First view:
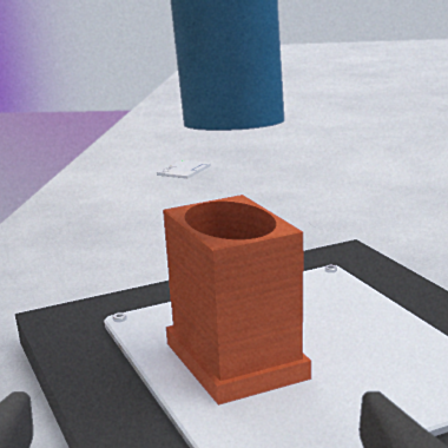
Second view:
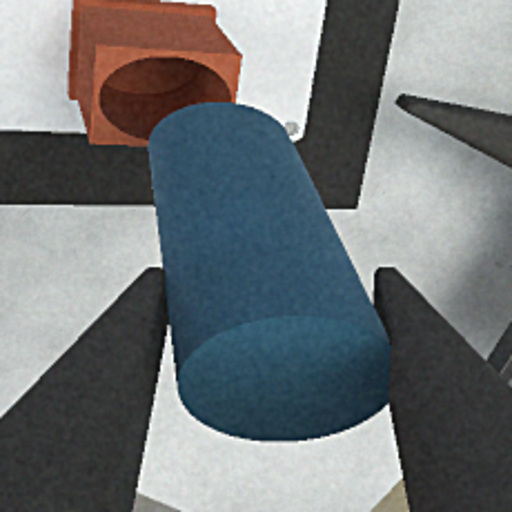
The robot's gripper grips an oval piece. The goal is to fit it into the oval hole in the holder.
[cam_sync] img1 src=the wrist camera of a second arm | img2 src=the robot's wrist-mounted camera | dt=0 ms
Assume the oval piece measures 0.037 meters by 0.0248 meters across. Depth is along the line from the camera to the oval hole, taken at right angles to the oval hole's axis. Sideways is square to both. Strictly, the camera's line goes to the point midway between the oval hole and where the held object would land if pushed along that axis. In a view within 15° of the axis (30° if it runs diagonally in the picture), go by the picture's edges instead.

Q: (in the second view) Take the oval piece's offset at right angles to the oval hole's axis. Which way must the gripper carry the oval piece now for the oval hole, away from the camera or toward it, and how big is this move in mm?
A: Toward the camera, 6.2 mm.

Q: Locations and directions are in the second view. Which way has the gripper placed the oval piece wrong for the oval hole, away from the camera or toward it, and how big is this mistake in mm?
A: Away from the camera, 6.2 mm.

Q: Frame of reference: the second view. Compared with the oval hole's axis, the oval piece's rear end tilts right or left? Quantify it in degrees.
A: Left, 5 degrees

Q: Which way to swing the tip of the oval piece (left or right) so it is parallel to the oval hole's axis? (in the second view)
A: Left

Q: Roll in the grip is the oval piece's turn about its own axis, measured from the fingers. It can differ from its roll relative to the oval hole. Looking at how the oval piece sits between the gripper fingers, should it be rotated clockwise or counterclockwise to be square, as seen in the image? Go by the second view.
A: Counterclockwise

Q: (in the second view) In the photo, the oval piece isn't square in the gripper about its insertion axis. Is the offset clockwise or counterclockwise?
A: Clockwise

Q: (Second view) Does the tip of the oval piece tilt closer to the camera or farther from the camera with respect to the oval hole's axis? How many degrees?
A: Farther, 4 degrees

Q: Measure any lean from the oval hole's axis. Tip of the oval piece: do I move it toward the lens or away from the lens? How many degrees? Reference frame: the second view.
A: Toward the lens, 4°

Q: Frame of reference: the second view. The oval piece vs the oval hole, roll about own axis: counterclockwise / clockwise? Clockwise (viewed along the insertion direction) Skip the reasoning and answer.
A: Counterclockwise

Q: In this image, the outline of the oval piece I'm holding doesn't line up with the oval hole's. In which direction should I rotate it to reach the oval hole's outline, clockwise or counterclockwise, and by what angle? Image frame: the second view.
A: Clockwise, 2°.
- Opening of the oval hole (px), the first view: (229, 219)
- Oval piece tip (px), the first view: (232, 122)
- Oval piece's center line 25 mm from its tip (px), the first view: (224, 23)
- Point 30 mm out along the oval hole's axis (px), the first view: (224, 117)
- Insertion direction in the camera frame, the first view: [0.05, 0.87, 0.48]
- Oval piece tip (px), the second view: (221, 148)
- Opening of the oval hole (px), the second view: (166, 100)
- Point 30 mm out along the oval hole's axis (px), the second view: (187, 140)
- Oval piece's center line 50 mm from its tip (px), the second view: (248, 238)
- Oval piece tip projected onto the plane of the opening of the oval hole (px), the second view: (196, 106)
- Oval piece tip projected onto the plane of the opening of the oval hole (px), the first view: (237, 228)
